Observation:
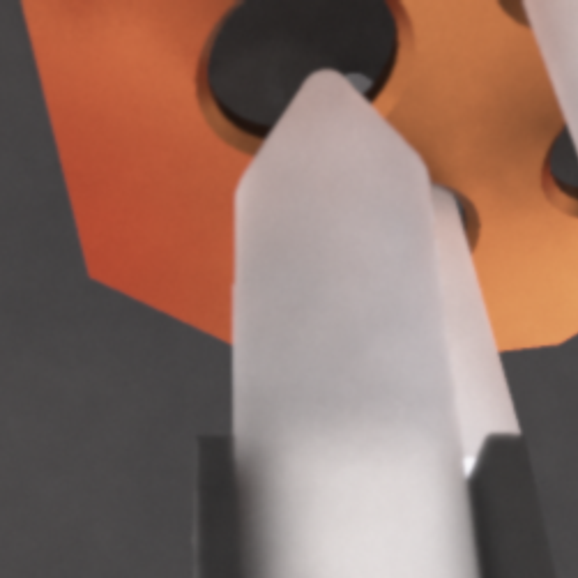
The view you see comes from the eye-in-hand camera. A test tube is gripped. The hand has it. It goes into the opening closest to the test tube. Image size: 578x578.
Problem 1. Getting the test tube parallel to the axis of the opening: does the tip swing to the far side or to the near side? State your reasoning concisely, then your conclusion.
If it were straight, the test tube would be seen about 41° from end-on
It's seen about 37° from end-on
Its tail end leans 41 - 37 = 4° to the near side, so its tip points to the far side
=> Near side
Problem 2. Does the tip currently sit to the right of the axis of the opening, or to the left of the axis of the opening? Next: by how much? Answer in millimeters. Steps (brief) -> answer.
Tip at (324, 90), opening at (304, 73)
Gap along the axis ≈ 3.2 mm
Pushed straight in, it lands at (321, 74)
Its miss has a component of 16.4 px right
Scale that way ≈ 7.06 px/mm
Offset = 16.4 / 7.06 = 2.3 mm
=> Right, 2.3 mm
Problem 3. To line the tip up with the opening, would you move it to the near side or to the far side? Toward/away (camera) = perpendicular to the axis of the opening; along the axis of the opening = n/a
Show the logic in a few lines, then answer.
Tip at (324, 90), opening at (304, 73)
Gap along the axis ≈ 3.2 mm
Pushed straight in, it lands at (321, 74)
Its miss has a component of 5.8 px to the far side
Scale that way ≈ 5.68 px/mm
Offset = 5.8 / 5.68 = 1.0 mm
=> Near side
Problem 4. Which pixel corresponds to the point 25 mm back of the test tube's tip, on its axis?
(331, 214)
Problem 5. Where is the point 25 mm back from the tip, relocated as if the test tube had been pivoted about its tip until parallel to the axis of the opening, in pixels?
(352, 218)
